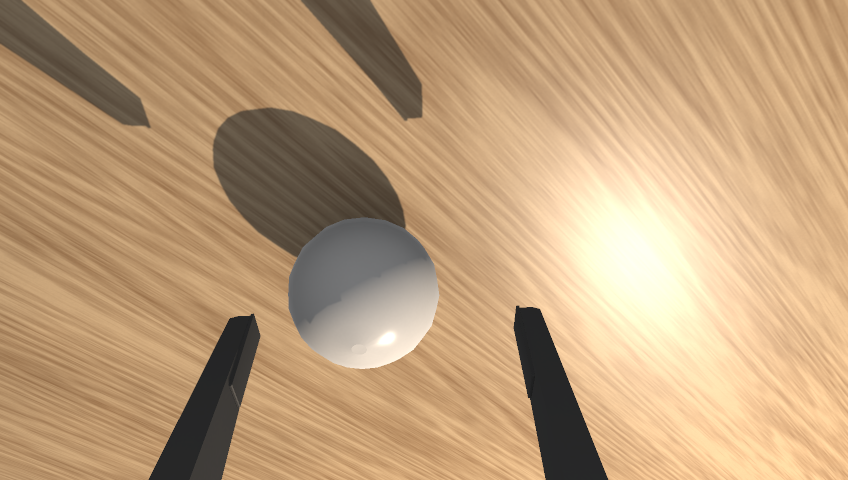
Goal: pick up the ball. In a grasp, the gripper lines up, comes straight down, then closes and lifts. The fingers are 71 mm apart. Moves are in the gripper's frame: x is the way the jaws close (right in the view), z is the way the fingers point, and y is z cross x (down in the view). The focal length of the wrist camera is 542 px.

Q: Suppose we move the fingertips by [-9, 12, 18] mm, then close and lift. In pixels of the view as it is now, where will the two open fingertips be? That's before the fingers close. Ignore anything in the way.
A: [251, 308] and [475, 301]

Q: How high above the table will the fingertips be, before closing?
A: 28 mm

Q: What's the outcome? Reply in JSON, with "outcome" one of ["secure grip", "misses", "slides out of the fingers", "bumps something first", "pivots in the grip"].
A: {"outcome": "secure grip"}
